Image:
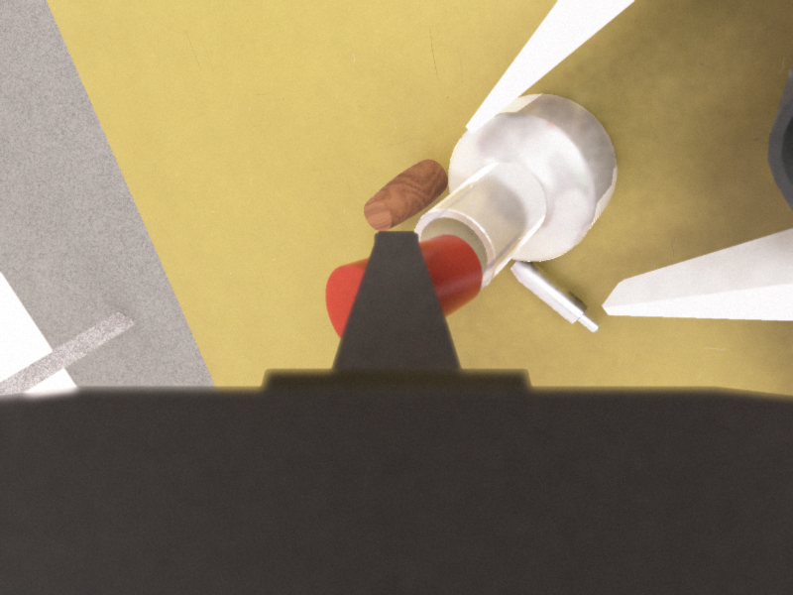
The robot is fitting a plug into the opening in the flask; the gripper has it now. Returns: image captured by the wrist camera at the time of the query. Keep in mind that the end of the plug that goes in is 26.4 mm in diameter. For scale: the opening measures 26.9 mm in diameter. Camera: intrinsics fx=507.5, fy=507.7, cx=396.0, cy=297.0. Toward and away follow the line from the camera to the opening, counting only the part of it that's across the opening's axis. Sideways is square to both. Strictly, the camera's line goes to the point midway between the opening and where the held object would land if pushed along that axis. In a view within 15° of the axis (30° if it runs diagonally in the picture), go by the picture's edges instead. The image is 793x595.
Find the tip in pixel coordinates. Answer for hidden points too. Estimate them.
(451, 270)

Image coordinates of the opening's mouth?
(452, 252)

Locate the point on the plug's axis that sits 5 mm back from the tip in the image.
(442, 274)

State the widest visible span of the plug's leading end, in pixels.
73 px

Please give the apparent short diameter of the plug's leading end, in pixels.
55 px

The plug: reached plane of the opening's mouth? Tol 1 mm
no

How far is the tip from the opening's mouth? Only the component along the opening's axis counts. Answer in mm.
9 mm

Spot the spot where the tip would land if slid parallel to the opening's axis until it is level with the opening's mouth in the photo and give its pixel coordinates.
(464, 257)

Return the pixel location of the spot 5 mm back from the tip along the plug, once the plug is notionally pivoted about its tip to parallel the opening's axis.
(443, 277)

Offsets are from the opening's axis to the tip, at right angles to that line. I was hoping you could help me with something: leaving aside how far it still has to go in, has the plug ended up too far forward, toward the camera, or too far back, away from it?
forward

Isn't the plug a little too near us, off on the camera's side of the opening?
Yes

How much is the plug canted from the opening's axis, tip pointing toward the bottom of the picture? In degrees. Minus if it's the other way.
12.9

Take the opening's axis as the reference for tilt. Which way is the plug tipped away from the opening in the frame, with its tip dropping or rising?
dropping
